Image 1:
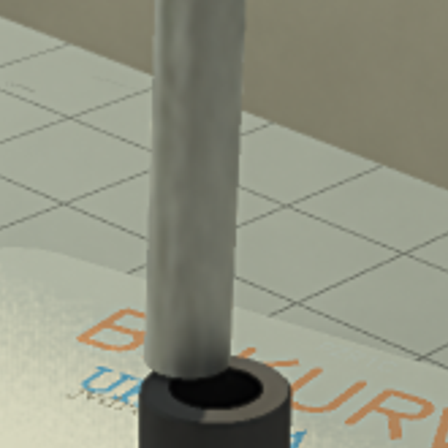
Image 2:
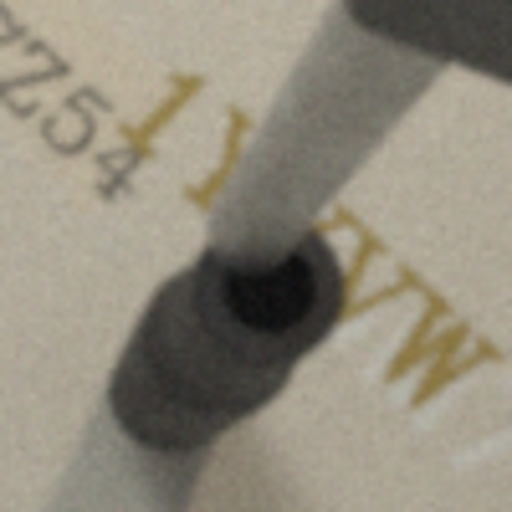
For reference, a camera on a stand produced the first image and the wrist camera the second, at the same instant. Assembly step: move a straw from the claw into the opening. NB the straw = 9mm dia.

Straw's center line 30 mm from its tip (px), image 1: (197, 93)
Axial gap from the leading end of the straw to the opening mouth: 0.3 mm
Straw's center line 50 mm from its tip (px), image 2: (351, 86)
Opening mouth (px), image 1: (216, 387)
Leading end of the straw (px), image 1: (187, 359)
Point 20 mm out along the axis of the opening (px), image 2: (300, 254)
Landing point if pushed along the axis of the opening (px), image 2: (249, 228)
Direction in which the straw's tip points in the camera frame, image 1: [-0.10, 0.92, 0.37]
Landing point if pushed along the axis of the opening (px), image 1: (187, 362)
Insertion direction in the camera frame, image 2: [0.00, 0.20, 0.98]
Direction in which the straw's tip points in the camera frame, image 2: [-0.03, 0.23, 0.97]
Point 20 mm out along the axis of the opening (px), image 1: (220, 213)
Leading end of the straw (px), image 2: (249, 227)
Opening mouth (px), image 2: (269, 287)

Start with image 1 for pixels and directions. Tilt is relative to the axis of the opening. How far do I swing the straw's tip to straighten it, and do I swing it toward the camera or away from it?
2°, away from the camera

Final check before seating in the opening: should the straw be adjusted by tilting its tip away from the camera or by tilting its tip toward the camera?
It should be adjusted by tilting its tip 2° away from the camera.

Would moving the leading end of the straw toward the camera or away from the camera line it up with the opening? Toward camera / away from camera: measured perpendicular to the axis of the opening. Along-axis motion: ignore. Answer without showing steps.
Toward

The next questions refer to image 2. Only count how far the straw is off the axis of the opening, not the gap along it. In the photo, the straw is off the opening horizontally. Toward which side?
The left side

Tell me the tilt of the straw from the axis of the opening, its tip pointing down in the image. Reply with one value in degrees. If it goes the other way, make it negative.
+2

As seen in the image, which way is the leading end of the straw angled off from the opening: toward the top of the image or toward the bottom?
bottom
